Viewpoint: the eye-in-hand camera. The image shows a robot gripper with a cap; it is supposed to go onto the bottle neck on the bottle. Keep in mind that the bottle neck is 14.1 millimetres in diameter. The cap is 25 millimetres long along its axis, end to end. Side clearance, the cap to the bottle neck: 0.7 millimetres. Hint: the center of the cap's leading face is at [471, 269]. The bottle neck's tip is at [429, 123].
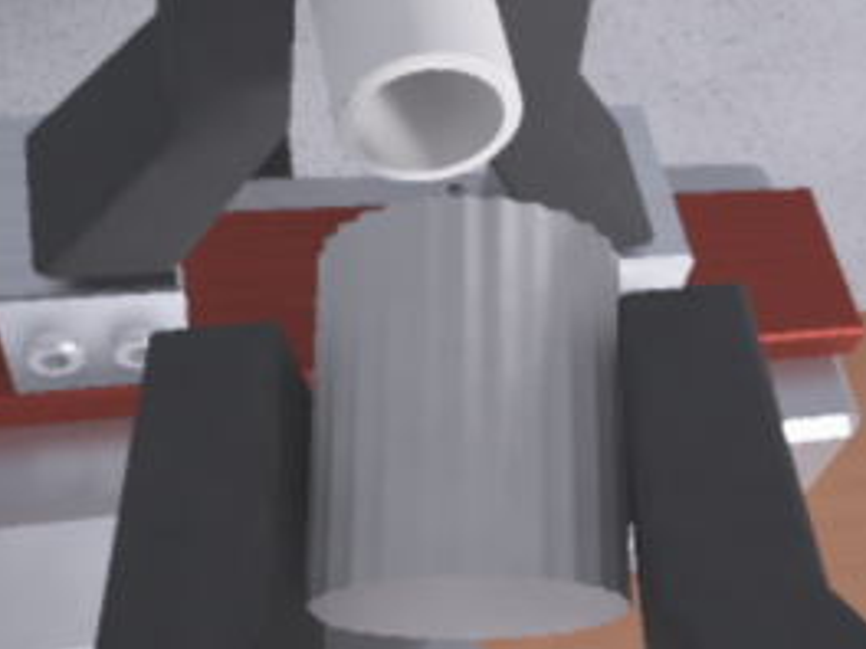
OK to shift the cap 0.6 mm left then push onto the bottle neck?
No. Tilt the cap's tail end 11.9° right and 6.5° closer to the camera, pivoting on its leading end. Then make that move, and slide it straight on.

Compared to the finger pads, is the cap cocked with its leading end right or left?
Right
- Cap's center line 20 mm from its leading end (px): [470, 542]
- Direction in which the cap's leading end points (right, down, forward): [-0.03, -0.95, 0.31]

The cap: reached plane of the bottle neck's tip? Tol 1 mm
No
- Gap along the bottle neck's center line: 13.3 mm
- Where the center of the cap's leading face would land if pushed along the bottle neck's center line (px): [438, 124]
